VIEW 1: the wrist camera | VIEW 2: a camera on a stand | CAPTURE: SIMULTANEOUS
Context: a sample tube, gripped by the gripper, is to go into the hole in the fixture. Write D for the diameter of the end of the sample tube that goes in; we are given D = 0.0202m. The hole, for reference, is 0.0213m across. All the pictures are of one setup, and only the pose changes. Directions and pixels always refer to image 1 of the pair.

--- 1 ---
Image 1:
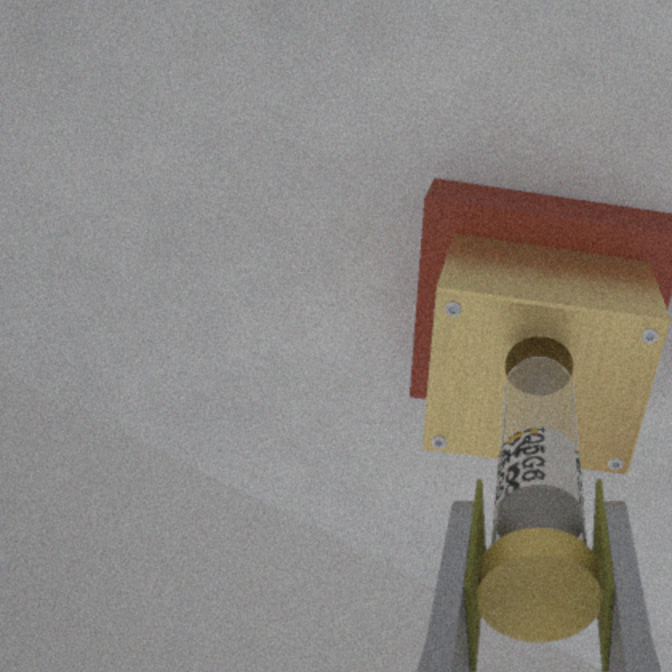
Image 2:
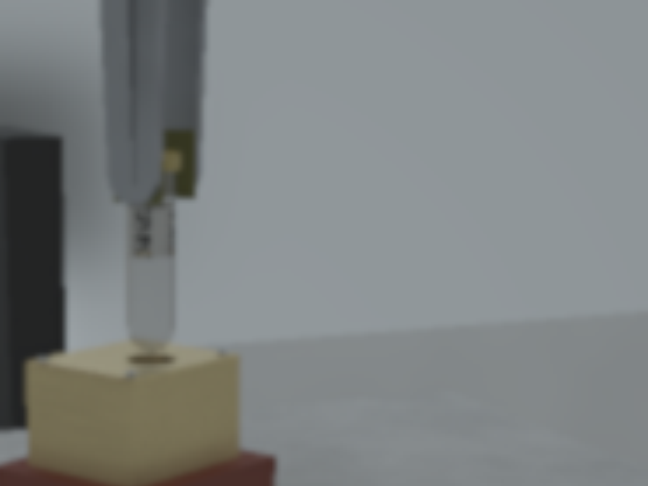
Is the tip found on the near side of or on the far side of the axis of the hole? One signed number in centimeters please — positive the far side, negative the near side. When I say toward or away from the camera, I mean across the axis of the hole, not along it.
0.0
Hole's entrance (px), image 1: [539, 366]
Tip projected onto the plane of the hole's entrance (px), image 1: [539, 366]
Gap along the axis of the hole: 0.4 cm

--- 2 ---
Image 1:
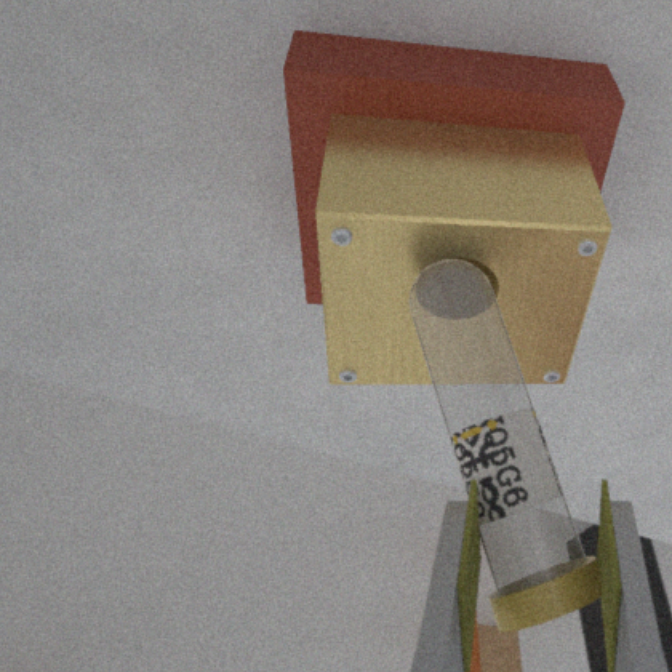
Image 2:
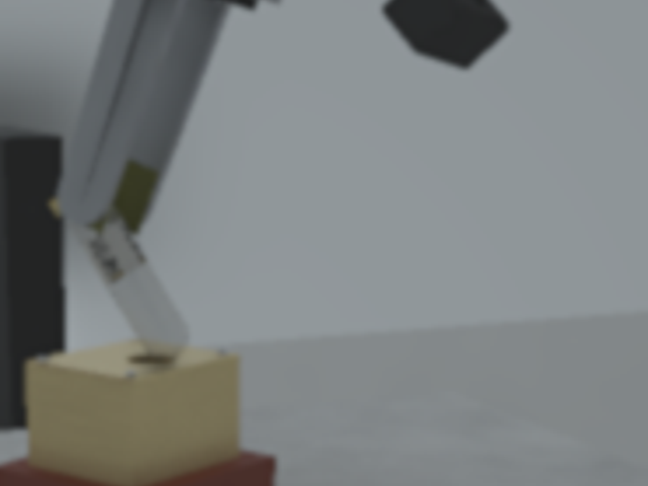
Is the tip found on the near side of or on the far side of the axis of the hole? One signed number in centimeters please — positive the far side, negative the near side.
-1.0
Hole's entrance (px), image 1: [457, 290]
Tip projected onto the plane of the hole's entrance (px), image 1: [439, 259]
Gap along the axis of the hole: 0.2 cm

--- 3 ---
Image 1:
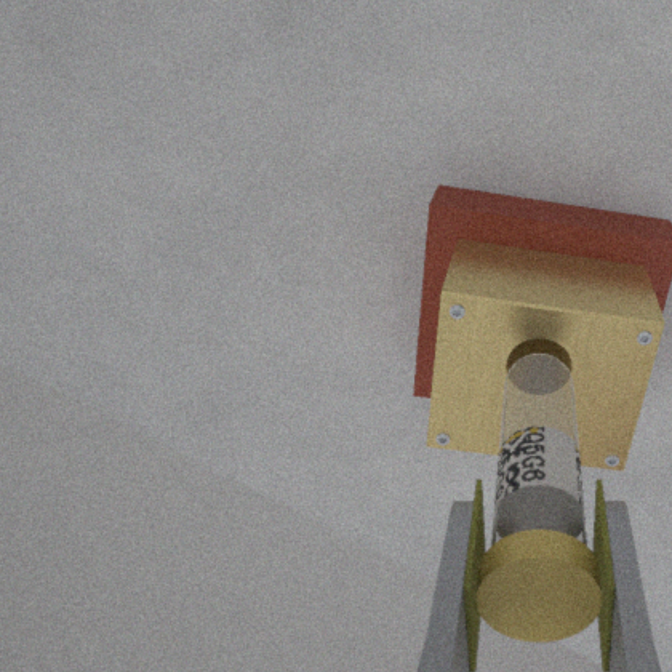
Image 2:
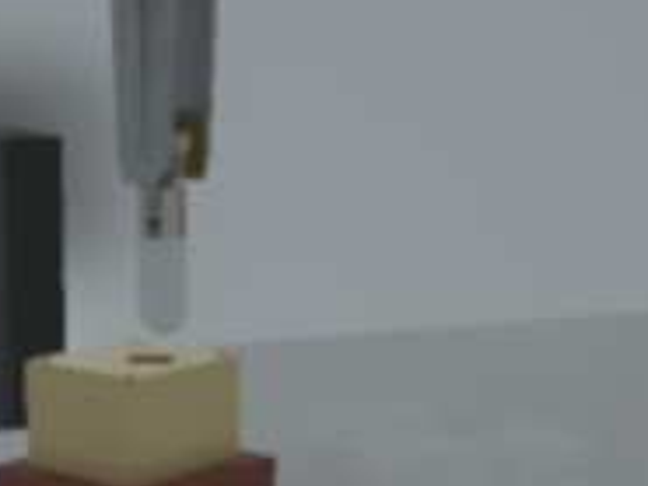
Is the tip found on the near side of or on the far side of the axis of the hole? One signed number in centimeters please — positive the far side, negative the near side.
-0.6
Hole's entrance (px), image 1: [539, 367]
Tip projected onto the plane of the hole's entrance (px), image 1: [539, 350]
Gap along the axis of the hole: 1.1 cm
